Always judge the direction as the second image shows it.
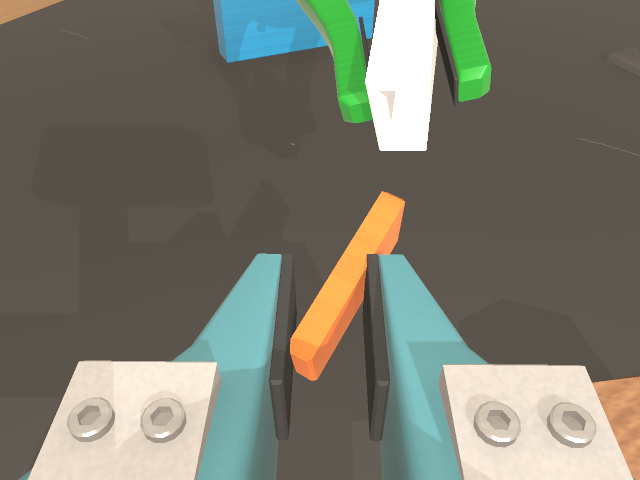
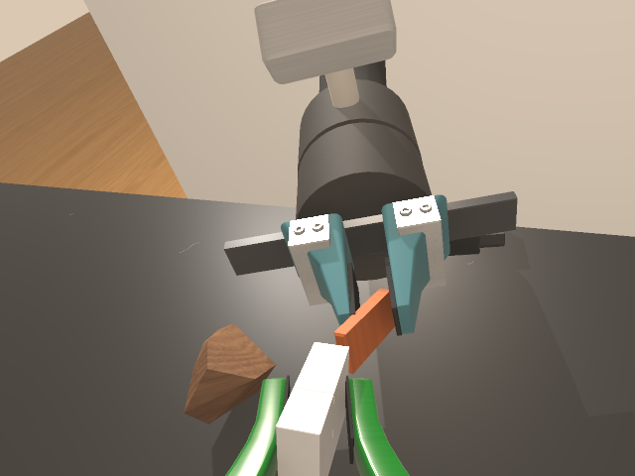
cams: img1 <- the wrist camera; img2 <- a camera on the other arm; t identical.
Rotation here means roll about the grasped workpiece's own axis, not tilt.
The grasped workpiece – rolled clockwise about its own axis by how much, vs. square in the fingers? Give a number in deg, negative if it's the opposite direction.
2
